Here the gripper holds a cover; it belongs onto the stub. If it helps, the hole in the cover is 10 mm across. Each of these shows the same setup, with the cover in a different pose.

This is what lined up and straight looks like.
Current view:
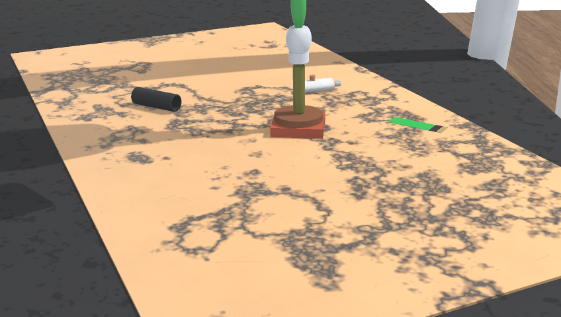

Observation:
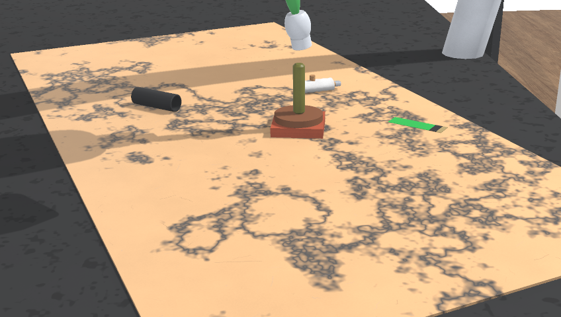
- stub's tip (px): (298, 63)
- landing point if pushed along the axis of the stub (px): (302, 63)
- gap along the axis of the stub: 12.9 mm

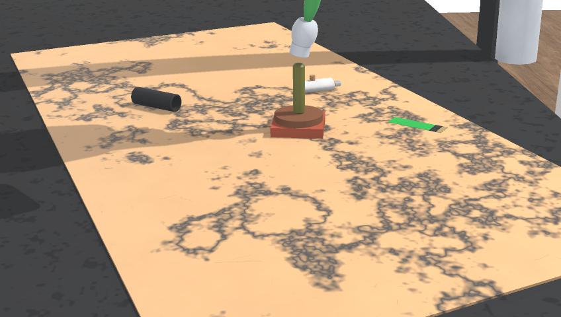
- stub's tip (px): (298, 63)
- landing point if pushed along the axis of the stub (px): (299, 63)
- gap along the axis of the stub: 7.7 mm
